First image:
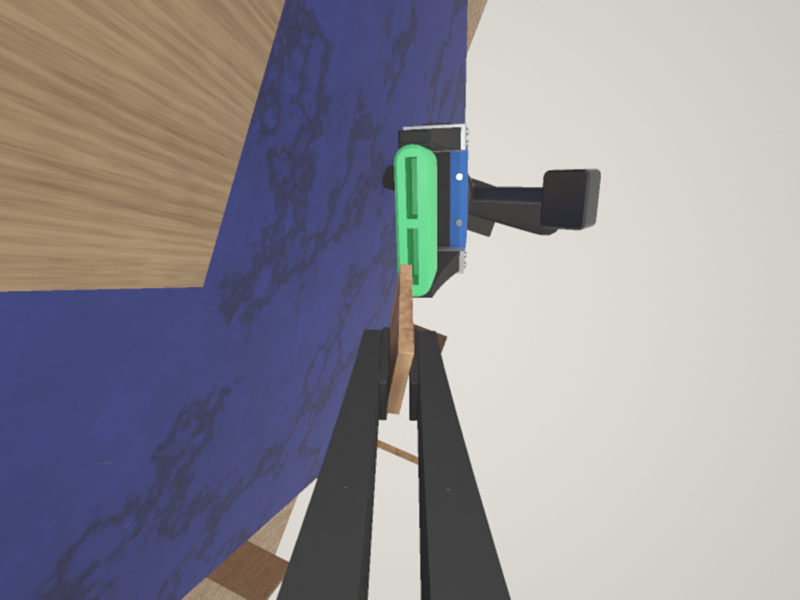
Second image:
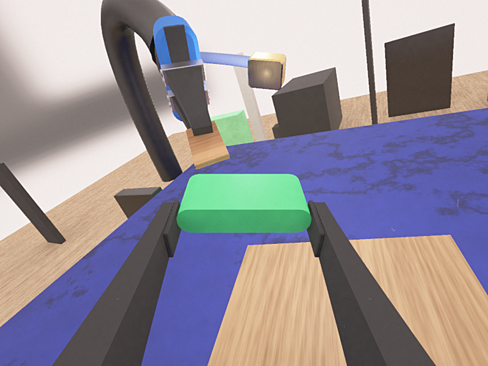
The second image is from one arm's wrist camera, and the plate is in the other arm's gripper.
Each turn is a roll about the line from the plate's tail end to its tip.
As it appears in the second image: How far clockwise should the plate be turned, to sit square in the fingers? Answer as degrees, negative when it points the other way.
8
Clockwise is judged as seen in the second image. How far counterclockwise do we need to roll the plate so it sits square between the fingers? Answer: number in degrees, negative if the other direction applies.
-8
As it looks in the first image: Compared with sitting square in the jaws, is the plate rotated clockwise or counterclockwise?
Clockwise
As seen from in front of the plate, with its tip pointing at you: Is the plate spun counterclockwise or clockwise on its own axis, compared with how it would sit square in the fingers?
Counterclockwise
